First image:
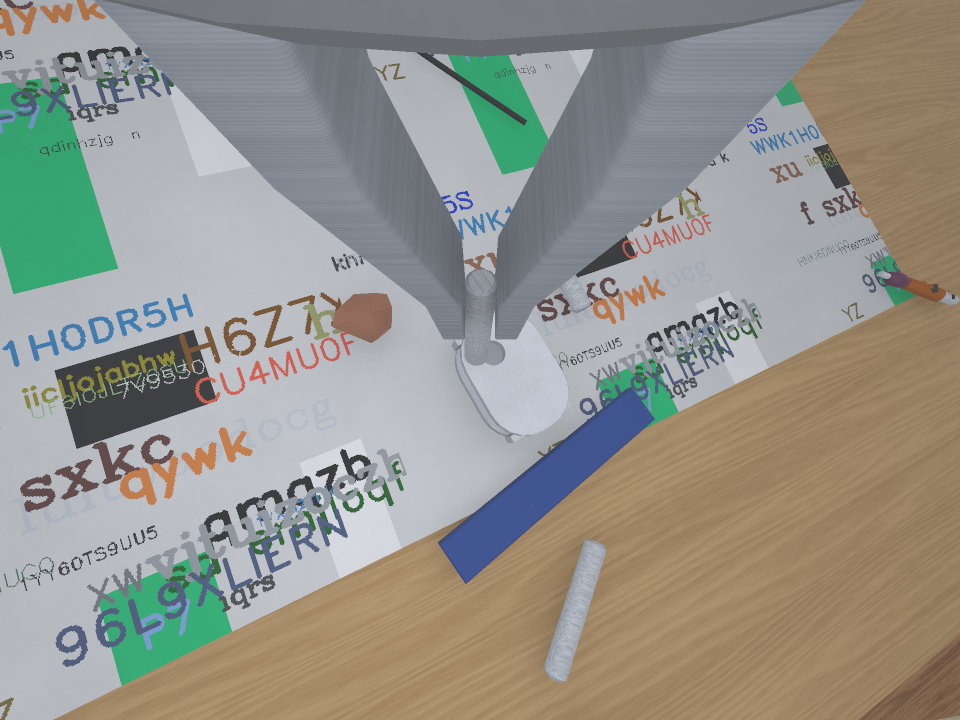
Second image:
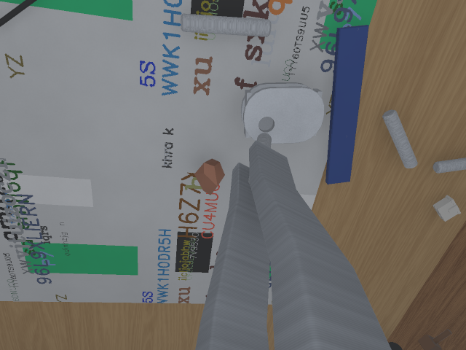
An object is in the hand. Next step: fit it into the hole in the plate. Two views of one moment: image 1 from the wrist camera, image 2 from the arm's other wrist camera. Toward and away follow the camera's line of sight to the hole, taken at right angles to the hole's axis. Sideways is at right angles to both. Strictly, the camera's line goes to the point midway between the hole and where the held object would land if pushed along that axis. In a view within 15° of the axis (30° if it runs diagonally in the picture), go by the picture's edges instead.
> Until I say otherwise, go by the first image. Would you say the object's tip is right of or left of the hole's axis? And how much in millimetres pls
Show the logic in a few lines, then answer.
Tip at (476, 356), hole at (492, 352)
Gap along the axis ≈ 4.2 mm
Pushed straight in, it lands at (474, 358)
Its miss has a component of 18.9 px left
Scale that way ≈ 2.34 px/mm
Offset = 18.9 / 2.34 = 8.1 mm
=> Left, 8.1 mm
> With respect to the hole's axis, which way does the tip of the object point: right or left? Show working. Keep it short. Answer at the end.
Tip at (476, 356)
50 mm back along its center line: (480, 286)
If it were straight, that would be at (511, 316)
The difference has a component of 29.1 px left
At about 3.32 px/mm, that's 29.1 / 3.32 = 8.8 mm
Its back end leans asin(8.8 / 50) = 10° that way, so its tip points right
=> Right
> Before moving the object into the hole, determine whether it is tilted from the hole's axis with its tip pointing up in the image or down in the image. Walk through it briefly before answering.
Tip at (476, 356)
50 mm back along its center line: (480, 286)
If it were straight, that would be at (511, 316)
The difference has a component of 29.5 px up in the image
At about 3.22 px/mm, that's 29.5 / 3.22 = 9.2 mm
Its back end leans asin(9.2 / 50) = 11° that way, so its tip points down in the image
=> Down
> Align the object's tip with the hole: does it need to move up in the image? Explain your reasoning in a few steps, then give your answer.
Tip at (476, 356), hole at (492, 352)
Gap along the axis ≈ 4.2 mm
Pushed straight in, it lands at (474, 358)
Its miss has a component of 6.5 px down in the image
Scale that way ≈ 2.33 px/mm
Offset = 6.5 / 2.33 = 2.8 mm
=> Yes
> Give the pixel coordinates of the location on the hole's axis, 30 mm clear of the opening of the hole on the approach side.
(513, 332)
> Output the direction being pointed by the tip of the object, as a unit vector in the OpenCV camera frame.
[-0.04, 0.40, 0.92]
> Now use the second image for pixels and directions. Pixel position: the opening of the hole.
(266, 124)
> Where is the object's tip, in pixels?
(264, 138)
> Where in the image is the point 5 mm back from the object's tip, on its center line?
(263, 142)
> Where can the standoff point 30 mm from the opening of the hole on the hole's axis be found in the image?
(276, 141)
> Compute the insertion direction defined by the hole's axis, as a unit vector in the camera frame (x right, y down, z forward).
[-0.09, -0.47, 0.88]
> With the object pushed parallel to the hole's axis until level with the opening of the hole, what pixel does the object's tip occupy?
(263, 136)
